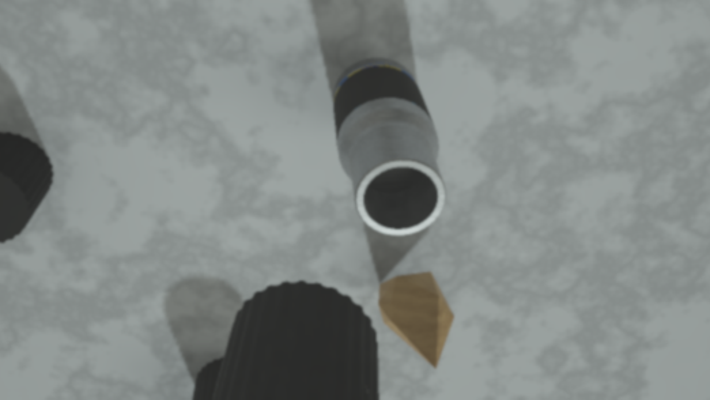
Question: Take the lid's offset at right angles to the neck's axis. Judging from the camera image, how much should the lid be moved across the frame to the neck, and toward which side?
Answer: 20.8 mm toward the right

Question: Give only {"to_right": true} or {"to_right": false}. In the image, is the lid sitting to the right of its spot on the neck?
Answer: {"to_right": false}

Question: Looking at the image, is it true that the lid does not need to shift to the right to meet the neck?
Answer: No

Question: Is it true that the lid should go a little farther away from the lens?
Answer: No

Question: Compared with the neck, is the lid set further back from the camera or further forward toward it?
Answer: Further back

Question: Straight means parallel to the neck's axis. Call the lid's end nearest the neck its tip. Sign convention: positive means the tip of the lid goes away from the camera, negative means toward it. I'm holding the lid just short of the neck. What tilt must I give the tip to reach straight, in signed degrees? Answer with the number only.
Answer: -3

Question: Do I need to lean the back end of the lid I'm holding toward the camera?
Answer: No.

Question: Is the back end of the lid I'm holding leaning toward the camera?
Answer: Yes.

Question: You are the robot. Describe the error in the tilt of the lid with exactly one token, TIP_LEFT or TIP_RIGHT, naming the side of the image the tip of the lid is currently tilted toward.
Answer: TIP_RIGHT
